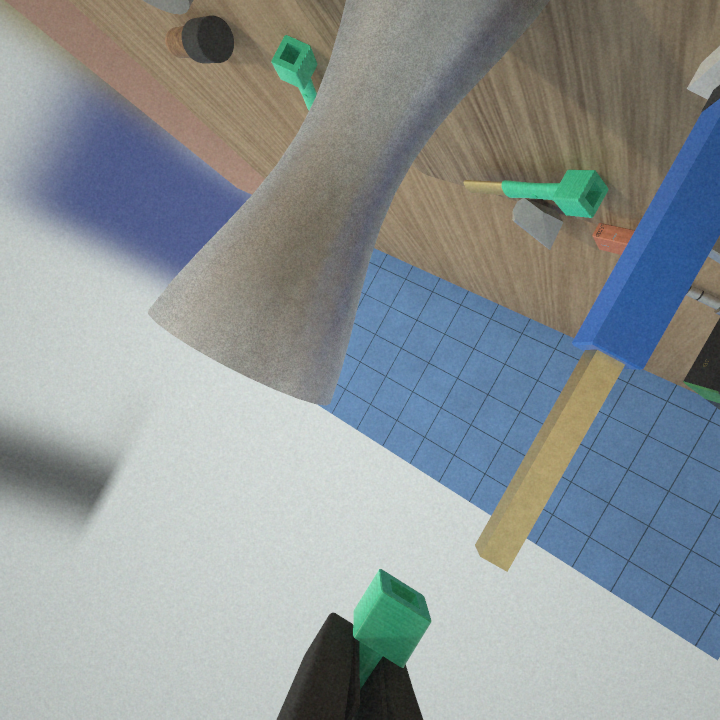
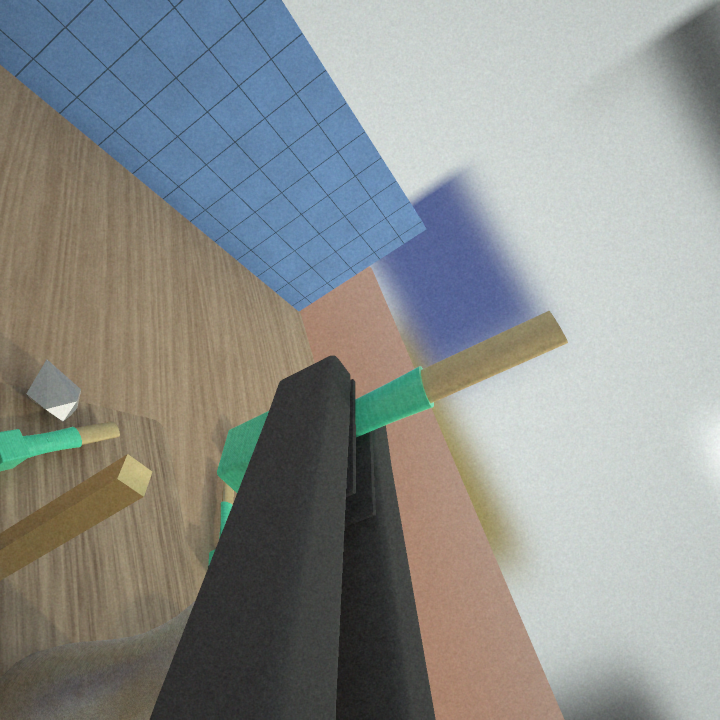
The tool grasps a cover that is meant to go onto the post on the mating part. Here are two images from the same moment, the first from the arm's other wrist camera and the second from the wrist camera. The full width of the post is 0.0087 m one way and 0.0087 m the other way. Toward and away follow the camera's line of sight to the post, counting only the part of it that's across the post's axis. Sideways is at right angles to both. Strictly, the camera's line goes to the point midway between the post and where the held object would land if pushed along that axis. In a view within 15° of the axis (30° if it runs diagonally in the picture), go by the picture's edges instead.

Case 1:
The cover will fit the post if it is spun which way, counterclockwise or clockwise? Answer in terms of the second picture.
counterclockwise
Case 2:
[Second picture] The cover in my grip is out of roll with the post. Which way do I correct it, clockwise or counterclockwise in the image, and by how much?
Counterclockwise, by 2°.
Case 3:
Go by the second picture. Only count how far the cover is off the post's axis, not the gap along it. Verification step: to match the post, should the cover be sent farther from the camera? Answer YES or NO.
NO
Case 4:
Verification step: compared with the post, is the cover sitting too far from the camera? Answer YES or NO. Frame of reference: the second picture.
YES
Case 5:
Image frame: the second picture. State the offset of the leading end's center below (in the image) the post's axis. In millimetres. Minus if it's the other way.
13.0
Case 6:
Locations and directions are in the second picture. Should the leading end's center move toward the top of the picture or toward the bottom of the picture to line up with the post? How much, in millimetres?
Up, 13.0 mm
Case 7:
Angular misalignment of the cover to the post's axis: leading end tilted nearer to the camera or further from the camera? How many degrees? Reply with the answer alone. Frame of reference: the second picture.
Further, 1°
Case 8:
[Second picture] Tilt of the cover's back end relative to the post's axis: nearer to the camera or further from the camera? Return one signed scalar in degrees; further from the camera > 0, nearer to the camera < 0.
-1
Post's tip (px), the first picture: (490,558)
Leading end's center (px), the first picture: (404,593)
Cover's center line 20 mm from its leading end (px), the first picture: (369,651)
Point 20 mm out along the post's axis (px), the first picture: (457,616)
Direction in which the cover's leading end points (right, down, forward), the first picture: [0.53, -0.85, 0.02]
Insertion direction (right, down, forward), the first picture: [0.48, -0.88, -0.04]
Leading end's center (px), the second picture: (242,469)
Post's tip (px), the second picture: (135,475)
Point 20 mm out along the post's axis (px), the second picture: (191,441)
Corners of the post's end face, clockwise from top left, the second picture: (127,453), (152,471), (143,496), (117,478)
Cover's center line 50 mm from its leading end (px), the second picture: (406,395)
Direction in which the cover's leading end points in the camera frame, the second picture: [-0.86, 0.42, 0.28]
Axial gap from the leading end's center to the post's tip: 22.1 mm
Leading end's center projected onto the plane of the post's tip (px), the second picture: (182,503)
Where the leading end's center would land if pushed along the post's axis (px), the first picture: (440,529)
